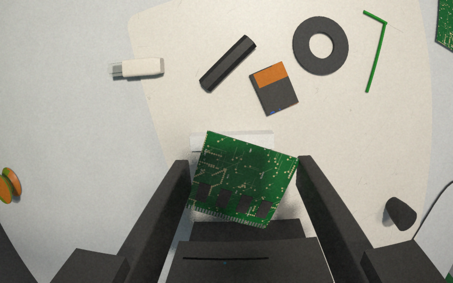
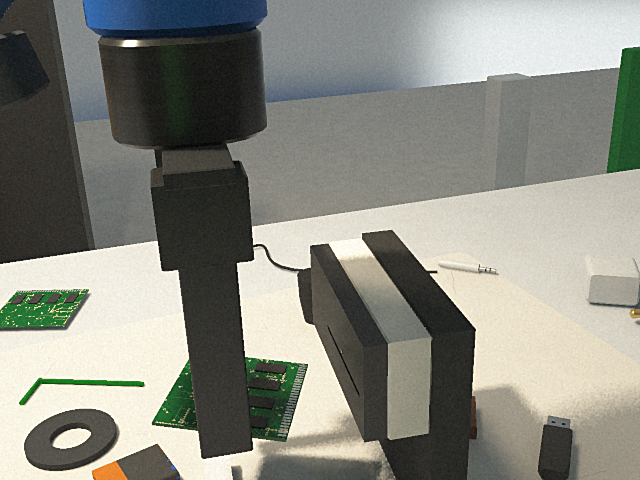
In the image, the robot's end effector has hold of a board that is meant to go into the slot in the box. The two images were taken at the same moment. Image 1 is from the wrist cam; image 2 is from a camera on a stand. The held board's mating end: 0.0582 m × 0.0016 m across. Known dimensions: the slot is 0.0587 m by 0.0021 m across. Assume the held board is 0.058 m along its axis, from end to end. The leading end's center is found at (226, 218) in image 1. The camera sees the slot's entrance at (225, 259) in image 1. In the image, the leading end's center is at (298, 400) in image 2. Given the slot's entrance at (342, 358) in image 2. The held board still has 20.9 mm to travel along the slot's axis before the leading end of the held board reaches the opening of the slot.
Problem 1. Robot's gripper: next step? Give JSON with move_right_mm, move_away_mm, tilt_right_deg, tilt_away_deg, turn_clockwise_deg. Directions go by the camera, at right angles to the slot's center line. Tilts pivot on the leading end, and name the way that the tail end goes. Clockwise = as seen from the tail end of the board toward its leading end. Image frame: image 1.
{"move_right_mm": -2.8, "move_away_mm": -18.9, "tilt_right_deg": -20, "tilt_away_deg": 7, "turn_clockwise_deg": 0}
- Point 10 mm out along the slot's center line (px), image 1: (224, 248)
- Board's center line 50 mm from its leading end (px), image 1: (250, 157)
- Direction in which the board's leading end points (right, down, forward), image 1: [-0.29, 0.88, 0.38]
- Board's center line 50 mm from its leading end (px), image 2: (191, 387)
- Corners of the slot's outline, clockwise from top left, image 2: (327, 325), (359, 393), (359, 397), (327, 329)
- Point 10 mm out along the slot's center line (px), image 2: (320, 361)
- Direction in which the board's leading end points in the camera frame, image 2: [0.99, 0.09, -0.12]
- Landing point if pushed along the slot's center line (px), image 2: (342, 393)
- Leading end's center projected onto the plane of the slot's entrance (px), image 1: (227, 241)
